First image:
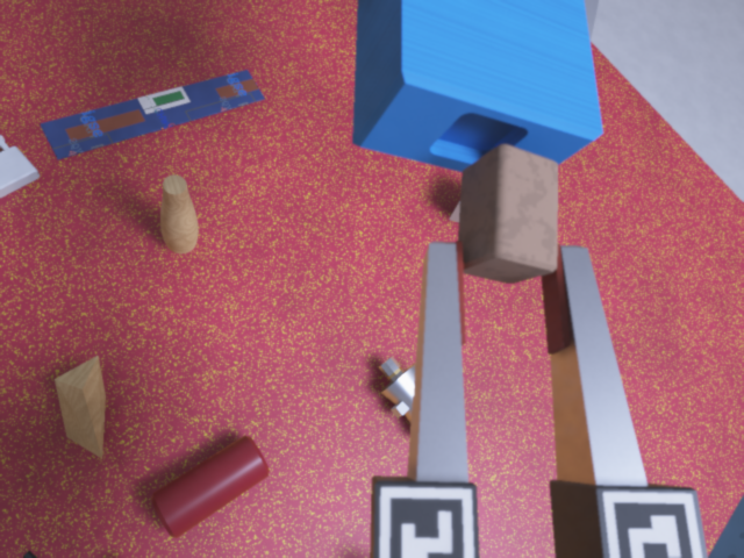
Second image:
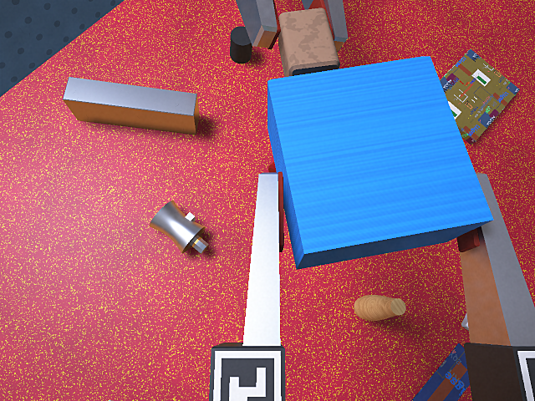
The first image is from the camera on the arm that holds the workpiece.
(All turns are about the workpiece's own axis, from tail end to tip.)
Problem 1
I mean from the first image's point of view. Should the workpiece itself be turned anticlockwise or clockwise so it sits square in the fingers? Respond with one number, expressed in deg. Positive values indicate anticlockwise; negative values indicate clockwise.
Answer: +21.8
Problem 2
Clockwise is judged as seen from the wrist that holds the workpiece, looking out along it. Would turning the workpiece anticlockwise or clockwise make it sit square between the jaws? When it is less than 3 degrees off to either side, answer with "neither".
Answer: Anticlockwise
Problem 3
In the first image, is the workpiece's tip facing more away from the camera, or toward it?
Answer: Away
